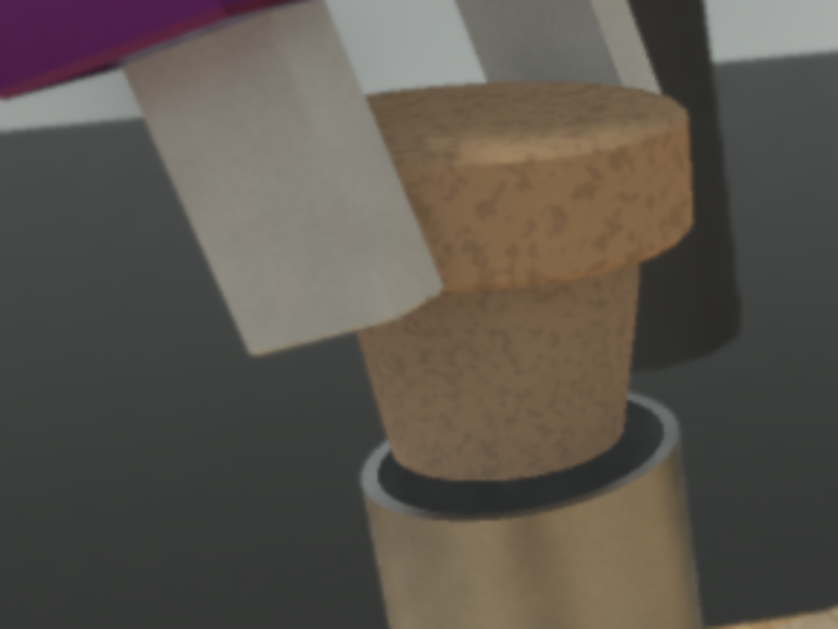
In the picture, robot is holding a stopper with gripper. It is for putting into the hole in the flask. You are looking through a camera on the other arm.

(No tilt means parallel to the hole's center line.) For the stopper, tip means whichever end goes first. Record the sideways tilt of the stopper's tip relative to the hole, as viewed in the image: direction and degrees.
Left, 3.7°
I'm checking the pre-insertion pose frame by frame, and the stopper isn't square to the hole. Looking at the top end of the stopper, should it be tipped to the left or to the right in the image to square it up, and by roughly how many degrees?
To the left, about 3.7°
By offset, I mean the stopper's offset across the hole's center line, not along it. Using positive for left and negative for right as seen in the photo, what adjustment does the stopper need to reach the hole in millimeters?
-1 mm
